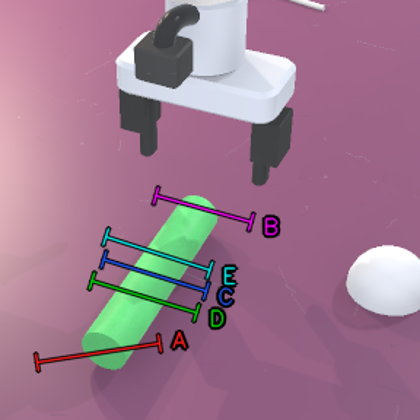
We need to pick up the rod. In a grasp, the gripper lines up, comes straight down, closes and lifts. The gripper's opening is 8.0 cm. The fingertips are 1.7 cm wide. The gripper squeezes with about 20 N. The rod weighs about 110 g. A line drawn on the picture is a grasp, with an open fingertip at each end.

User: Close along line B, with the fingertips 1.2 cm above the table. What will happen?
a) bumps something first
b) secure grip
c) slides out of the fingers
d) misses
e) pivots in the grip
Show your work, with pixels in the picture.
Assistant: Open fingertips: (156, 195) and (251, 222)
Way in: clear.
Between the pads: nothing. They close 0.2 cm to the side of it.
Answer: d
